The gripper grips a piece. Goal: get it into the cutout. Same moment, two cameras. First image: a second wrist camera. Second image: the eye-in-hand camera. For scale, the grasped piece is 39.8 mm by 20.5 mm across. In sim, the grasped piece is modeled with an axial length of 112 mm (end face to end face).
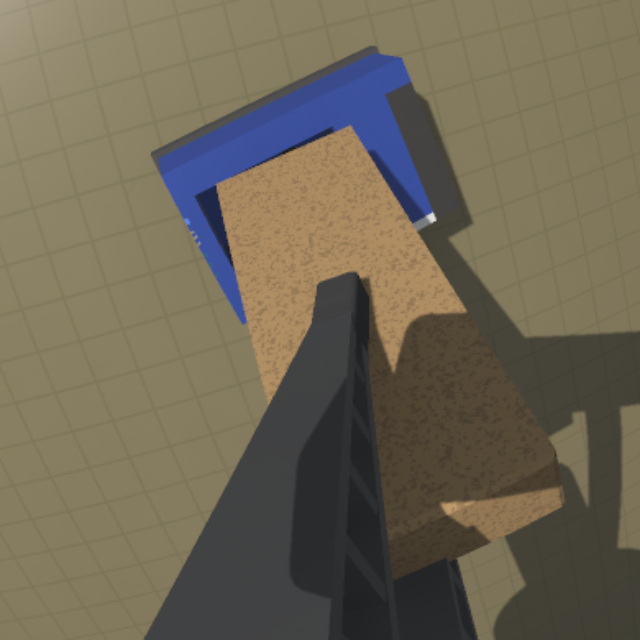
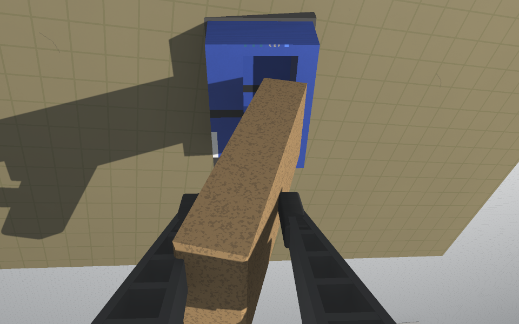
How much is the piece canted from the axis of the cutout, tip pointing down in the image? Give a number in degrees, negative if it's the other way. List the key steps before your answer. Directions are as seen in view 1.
Tip at (295, 181)
50 mm back along its center line: (343, 297)
If it were straight, that would be at (349, 235)
The difference has a component of 65.0 px down in the image
At about 4.31 px/mm, that's 65.0 / 4.31 = 15.1 mm
Its tail end leans asin(15.1 / 50) = 18° that way, so its tip points up in the image
Final answer: -18
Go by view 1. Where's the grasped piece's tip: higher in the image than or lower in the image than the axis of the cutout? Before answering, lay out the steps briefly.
Tip at (295, 181), cutout at (282, 199)
Gap along the axis ≈ 10.9 mm
Pushed straight in, it lands at (286, 172)
Its miss has a component of 25.9 px up in the image
Scale that way ≈ 3.29 px/mm
Offset = 25.9 / 3.29 = 7.9 mm
Final answer: Higher
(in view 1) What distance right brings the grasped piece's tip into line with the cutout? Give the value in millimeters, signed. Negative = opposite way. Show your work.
Tip at (295, 181), cutout at (282, 199)
Gap along the axis ≈ 10.9 mm
Pushed straight in, it lands at (286, 172)
Its miss has a component of 5.4 px right
Scale that way ≈ 3.32 px/mm
Offset = 5.4 / 3.32 = 1.6 mm
Final answer: -1.6
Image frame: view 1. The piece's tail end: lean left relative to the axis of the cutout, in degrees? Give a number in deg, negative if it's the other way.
1
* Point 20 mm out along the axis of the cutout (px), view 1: (297, 218)
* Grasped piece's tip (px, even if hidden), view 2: (283, 116)
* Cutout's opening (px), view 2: (269, 96)
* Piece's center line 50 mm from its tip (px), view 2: (260, 174)
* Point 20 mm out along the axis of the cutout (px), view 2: (271, 120)
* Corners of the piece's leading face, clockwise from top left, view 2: (267, 79), (304, 84), (297, 150), (263, 145)
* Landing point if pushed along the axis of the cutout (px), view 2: (281, 103)
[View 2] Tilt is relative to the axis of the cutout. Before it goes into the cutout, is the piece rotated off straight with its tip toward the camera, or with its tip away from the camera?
It's rotated with its tip away from the camera.
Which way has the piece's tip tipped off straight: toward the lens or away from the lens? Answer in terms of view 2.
Away from the lens, by 10°.
